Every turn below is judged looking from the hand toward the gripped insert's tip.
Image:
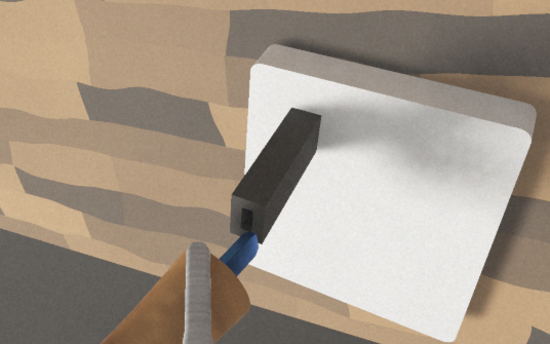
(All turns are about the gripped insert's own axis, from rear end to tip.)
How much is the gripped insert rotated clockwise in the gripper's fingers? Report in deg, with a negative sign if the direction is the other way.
-9
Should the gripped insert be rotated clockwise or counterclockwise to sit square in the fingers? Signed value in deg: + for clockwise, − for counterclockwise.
9
